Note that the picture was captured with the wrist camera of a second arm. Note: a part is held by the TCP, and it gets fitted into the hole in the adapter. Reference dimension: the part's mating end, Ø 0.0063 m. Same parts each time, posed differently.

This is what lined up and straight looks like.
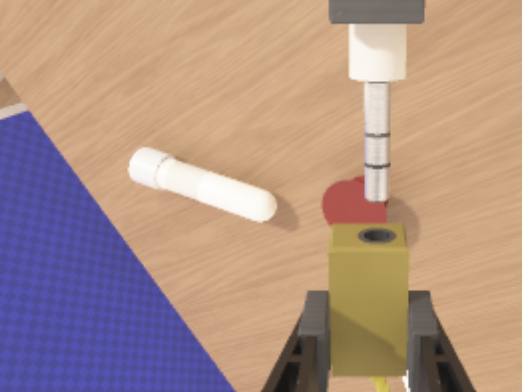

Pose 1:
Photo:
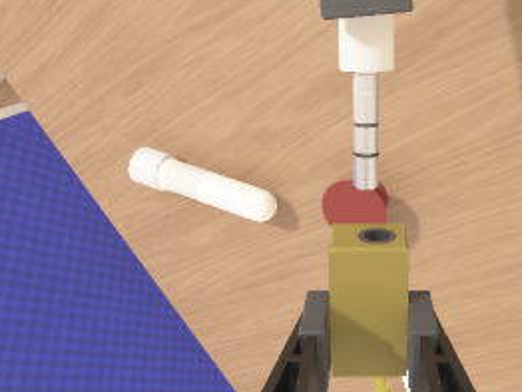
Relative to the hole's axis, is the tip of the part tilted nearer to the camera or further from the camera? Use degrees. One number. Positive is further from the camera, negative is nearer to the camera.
0
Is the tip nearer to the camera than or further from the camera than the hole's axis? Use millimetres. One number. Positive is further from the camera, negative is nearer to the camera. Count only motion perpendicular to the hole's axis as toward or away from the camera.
4.8
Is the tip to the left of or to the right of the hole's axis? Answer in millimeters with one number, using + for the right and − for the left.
-2.7
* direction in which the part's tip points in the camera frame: [0.00, 0.94, 0.34]
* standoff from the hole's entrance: 11.1 mm

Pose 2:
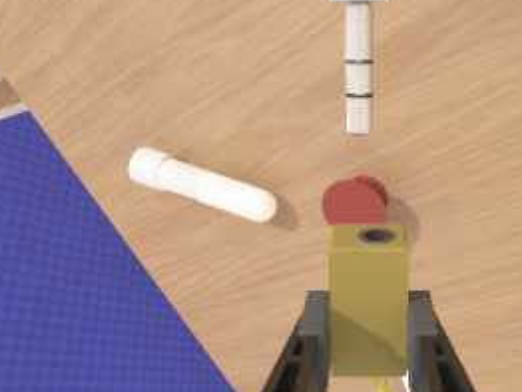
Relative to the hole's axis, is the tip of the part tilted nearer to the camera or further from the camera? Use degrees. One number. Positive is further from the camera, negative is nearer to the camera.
0
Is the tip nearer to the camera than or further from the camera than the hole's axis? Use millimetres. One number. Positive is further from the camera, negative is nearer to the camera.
0.1
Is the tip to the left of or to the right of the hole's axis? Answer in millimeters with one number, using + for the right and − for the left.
-4.2
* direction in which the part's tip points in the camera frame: [0.00, 0.94, 0.34]
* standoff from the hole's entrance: 26.4 mm

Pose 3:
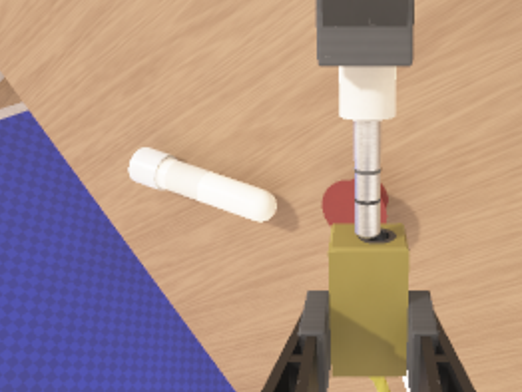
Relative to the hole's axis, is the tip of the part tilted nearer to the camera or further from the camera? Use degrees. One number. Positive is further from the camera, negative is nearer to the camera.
0
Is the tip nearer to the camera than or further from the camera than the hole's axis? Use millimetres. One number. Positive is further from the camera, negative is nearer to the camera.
-3.2
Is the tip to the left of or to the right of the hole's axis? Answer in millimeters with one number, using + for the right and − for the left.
-2.3
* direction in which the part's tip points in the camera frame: [0.00, 0.94, 0.34]
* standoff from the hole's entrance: 1.7 mm

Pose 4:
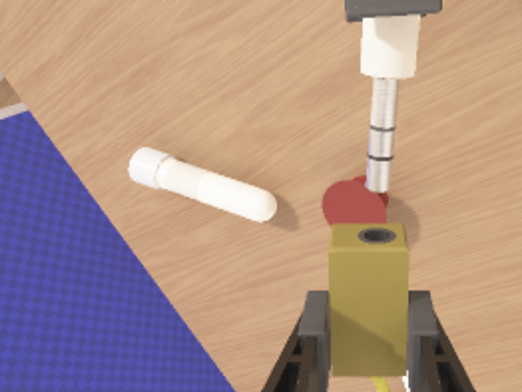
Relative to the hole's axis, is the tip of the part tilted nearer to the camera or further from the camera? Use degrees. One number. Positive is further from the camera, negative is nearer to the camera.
4
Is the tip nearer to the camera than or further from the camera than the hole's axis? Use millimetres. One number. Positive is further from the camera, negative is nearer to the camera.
5.0
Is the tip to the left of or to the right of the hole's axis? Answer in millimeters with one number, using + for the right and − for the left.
0.2
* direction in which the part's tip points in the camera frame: [-0.07, 0.91, 0.40]
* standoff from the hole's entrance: 10.7 mm

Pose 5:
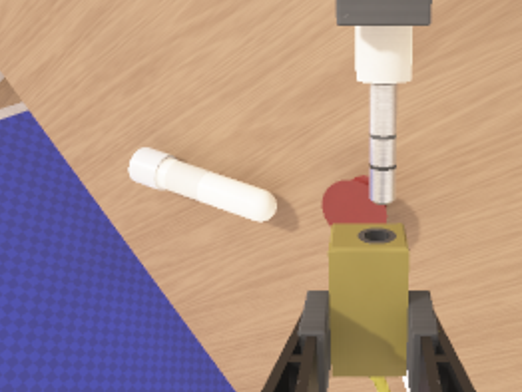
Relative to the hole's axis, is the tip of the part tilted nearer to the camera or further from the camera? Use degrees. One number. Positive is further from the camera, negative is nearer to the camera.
0
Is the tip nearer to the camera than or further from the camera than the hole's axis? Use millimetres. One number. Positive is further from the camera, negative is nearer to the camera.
0.0
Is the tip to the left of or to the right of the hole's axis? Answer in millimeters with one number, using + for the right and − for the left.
1.4
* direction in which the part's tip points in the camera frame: [0.00, 0.94, 0.33]
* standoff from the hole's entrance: 9.3 mm

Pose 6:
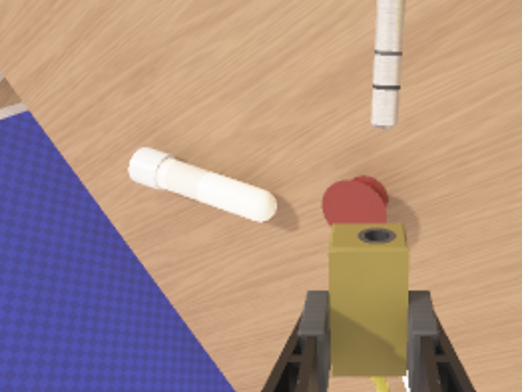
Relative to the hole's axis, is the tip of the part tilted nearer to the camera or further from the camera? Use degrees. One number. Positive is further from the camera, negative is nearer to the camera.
-2
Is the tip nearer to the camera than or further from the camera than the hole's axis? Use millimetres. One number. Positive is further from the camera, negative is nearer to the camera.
-0.9
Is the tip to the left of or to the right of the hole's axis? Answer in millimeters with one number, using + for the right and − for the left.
1.6
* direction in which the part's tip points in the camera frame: [-0.05, 0.95, 0.30]
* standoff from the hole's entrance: 28.4 mm

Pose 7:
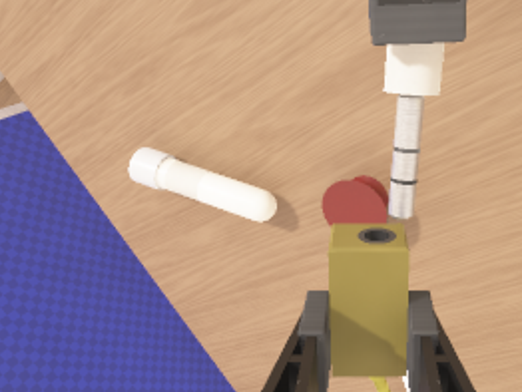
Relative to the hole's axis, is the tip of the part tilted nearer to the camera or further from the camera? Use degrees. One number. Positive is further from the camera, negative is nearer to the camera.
-5
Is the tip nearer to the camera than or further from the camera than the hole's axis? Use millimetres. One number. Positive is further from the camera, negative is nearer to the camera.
-3.6
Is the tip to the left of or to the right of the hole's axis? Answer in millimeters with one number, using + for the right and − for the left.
5.9
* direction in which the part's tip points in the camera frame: [-0.07, 0.96, 0.26]
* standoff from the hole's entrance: 6.7 mm
